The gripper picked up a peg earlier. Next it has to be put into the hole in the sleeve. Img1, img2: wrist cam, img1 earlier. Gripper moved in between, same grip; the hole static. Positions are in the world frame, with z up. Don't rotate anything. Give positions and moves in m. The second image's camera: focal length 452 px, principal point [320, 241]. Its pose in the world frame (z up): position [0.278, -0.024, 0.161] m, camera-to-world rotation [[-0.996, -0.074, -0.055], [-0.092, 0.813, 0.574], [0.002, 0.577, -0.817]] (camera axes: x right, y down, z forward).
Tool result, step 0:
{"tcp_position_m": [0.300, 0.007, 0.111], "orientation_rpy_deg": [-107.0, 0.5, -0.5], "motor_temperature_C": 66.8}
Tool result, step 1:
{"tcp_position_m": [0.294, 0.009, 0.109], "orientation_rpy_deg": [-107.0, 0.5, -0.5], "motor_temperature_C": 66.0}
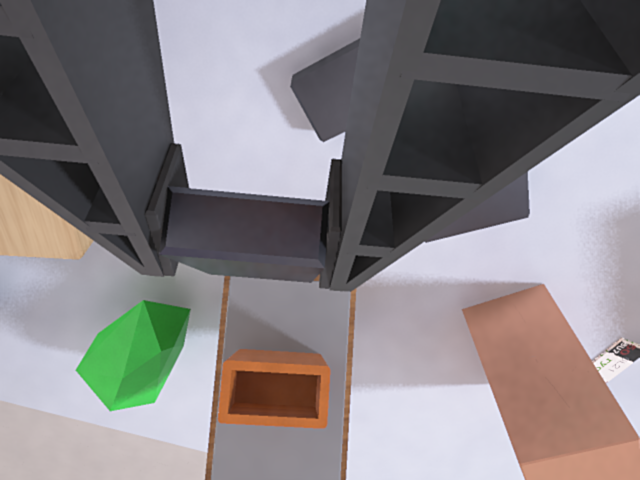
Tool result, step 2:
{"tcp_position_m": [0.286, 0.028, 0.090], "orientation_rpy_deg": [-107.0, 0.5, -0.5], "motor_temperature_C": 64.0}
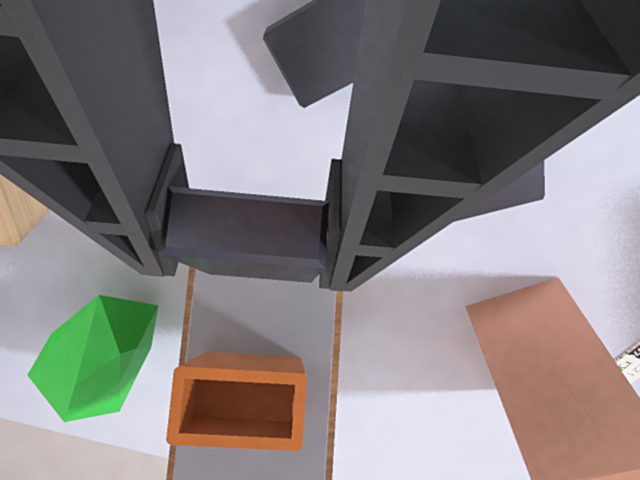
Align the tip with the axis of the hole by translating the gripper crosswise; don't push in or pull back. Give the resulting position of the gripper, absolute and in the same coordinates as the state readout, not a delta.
[0.289, 0.056, 0.117]
